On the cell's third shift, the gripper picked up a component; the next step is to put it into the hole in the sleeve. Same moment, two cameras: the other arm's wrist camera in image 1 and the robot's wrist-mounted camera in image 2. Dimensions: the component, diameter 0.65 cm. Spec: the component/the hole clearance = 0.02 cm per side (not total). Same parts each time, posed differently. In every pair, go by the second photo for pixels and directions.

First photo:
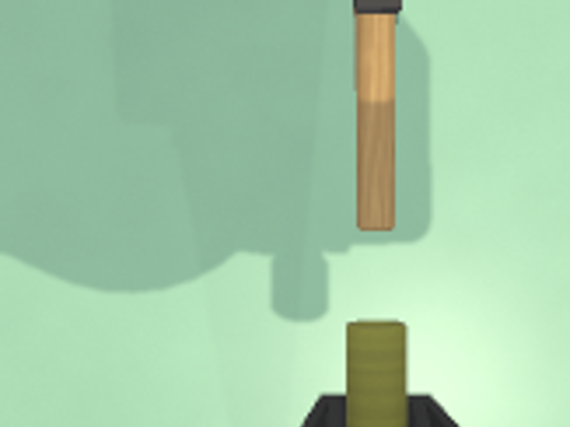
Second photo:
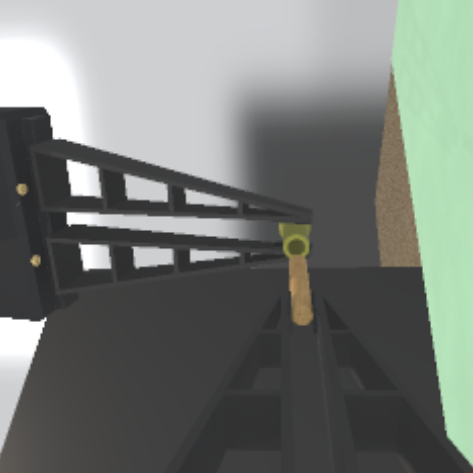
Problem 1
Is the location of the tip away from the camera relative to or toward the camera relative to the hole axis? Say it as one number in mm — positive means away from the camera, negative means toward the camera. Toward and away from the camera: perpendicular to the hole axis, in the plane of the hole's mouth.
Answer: 0.0

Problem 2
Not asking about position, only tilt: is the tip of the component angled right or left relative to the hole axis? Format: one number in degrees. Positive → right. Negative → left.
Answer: 0

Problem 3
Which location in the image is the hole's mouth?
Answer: (296, 247)

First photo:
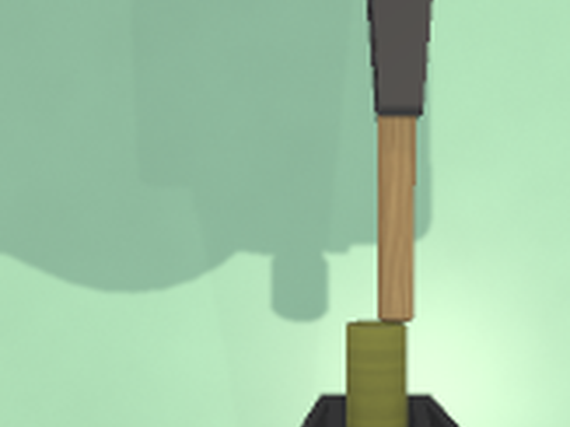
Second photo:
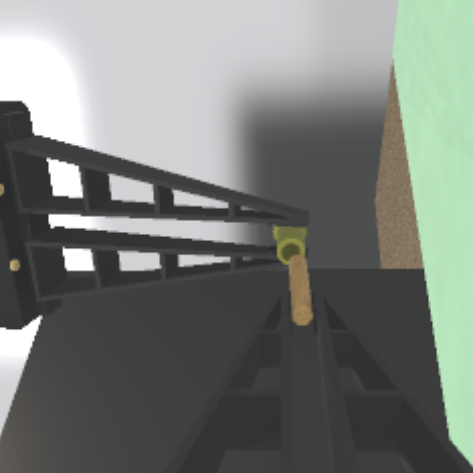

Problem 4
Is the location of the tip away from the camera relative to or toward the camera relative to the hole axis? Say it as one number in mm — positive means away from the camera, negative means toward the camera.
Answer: 3.8

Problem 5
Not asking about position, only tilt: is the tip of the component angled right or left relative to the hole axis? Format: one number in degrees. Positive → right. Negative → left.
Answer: 0

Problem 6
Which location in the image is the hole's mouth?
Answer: (291, 252)

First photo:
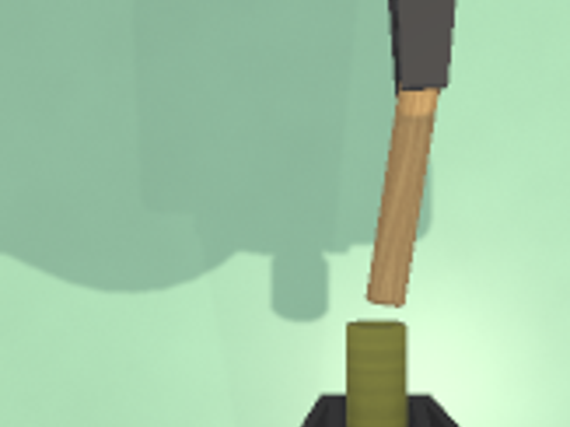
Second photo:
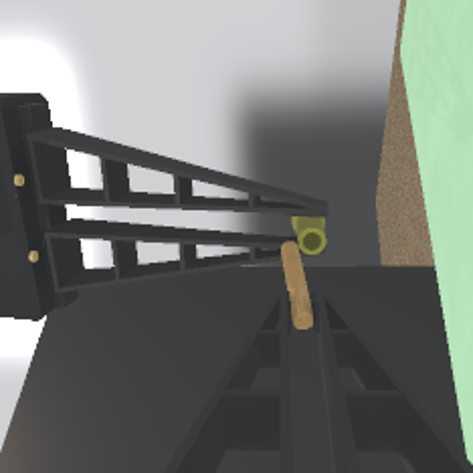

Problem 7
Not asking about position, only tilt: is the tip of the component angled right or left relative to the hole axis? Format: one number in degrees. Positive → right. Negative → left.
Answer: -3

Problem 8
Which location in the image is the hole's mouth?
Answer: (312, 241)
